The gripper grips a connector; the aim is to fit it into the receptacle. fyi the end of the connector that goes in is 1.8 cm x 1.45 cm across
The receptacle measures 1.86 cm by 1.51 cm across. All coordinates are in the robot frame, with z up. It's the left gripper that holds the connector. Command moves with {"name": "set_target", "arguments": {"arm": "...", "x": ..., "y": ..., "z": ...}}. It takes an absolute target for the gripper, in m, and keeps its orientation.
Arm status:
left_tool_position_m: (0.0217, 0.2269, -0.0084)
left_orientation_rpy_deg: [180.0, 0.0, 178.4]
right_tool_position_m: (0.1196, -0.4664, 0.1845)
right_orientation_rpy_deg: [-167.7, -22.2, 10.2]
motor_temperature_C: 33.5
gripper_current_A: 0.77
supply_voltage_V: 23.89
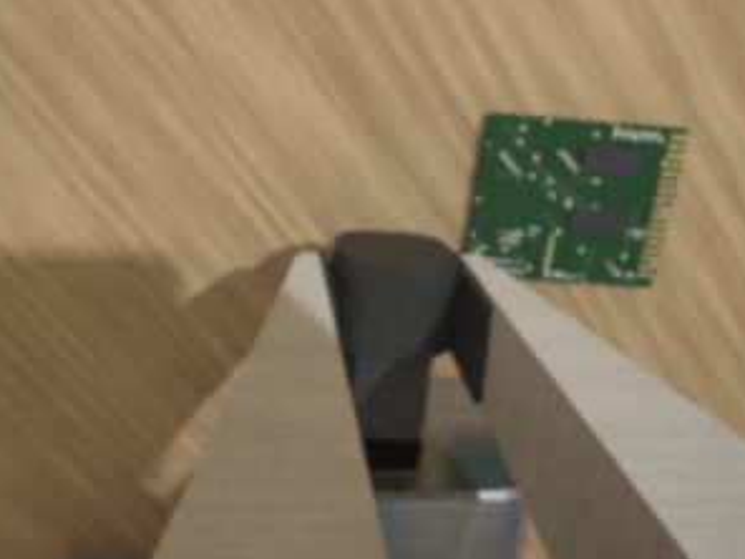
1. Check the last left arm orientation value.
[180.0, 0.0, 178.4]
